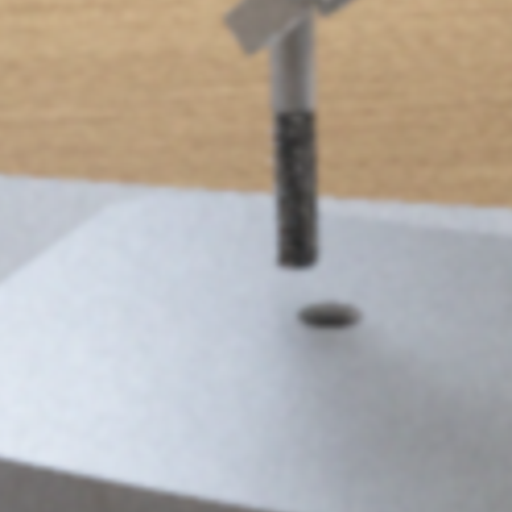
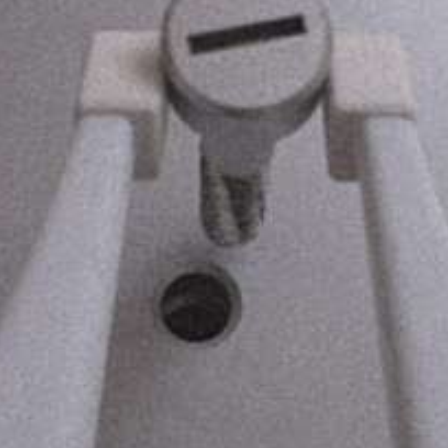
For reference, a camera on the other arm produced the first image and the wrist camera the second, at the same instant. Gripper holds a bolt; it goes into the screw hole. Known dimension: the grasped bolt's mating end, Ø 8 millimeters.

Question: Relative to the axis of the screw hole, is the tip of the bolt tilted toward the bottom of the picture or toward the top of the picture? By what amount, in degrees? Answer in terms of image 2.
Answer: 0°
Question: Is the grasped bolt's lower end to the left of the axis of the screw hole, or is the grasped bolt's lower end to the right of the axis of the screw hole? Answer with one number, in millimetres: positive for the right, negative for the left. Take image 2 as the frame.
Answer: 3.8
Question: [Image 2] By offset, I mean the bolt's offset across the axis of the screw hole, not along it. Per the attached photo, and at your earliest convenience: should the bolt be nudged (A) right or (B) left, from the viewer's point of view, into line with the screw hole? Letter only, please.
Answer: B
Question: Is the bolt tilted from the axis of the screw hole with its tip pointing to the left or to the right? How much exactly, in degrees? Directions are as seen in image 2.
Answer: 2° right
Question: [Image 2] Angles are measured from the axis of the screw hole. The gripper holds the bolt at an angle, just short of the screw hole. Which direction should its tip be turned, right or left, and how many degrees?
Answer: Left, 2 degrees
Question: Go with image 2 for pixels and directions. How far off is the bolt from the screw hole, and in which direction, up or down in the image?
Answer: 9.4 mm up
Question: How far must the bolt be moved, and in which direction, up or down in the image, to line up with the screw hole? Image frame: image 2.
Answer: 9.4 mm down
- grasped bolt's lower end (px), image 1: (297, 262)
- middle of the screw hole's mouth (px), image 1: (330, 315)
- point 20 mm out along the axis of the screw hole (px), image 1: (330, 204)
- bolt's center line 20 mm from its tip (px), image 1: (294, 153)
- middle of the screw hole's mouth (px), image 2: (196, 304)
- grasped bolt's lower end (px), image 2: (231, 219)
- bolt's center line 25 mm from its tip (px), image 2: (237, 152)
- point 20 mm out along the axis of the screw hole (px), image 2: (203, 263)
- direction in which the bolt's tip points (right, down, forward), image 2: [-0.06, 0.37, 0.93]
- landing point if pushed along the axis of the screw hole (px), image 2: (228, 233)
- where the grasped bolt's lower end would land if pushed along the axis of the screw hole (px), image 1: (297, 296)
